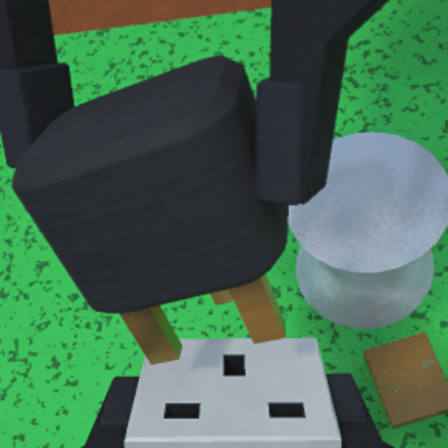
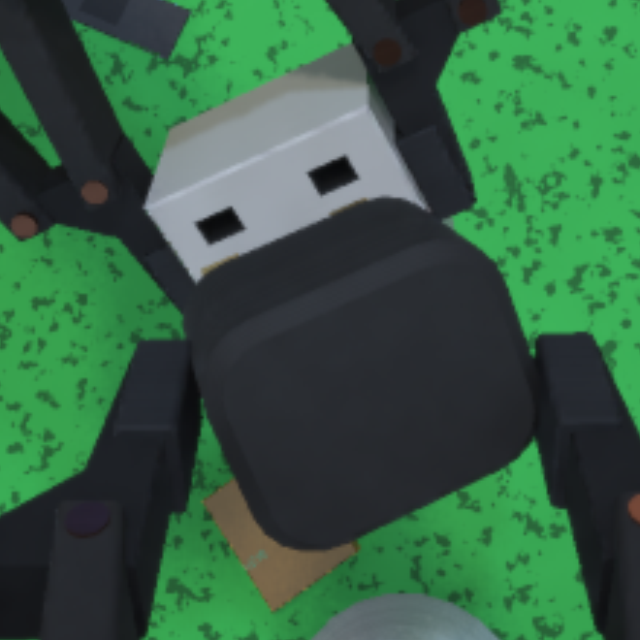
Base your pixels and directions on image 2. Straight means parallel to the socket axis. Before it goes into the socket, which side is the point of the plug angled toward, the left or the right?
It's angled toward the left.
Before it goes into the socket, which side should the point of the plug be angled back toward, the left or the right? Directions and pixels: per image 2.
It should be angled back toward the right.
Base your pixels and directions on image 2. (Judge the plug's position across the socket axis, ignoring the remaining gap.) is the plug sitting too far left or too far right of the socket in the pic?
too far right
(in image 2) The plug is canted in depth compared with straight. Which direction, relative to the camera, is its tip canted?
Away from the camera
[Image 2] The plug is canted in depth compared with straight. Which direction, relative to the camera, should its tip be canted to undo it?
Toward the camera
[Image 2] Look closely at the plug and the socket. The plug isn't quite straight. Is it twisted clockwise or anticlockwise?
clockwise
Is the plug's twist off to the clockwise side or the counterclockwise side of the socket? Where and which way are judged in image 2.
clockwise
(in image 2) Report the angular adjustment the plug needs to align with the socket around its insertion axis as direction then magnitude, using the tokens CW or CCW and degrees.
CCW 8
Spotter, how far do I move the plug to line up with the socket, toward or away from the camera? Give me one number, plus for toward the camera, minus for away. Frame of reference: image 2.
-1.1 mm
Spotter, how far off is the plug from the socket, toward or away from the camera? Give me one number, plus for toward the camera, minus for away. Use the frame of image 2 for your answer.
+1.1 mm
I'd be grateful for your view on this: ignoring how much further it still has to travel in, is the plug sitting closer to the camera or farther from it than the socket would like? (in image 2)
closer
